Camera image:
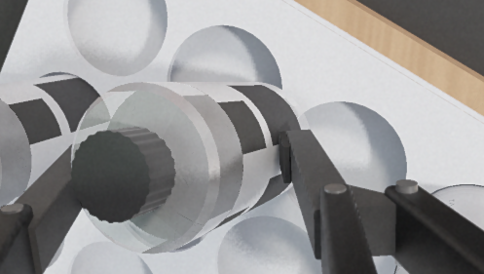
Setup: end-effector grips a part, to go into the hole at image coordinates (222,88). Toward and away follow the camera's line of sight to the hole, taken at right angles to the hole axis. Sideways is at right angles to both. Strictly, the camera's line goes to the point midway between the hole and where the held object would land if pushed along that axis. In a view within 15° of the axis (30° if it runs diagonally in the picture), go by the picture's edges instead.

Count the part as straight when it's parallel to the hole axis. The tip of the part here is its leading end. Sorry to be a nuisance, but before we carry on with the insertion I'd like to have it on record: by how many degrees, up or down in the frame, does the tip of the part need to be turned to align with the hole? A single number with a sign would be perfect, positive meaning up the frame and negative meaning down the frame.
+6°
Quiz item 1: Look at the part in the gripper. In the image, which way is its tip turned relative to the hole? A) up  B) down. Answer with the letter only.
B
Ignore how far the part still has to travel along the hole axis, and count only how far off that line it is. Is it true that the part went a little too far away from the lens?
No
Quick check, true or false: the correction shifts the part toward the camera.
False
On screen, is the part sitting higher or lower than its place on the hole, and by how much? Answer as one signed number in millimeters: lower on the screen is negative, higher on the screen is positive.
-23 mm
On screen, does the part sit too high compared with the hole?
No
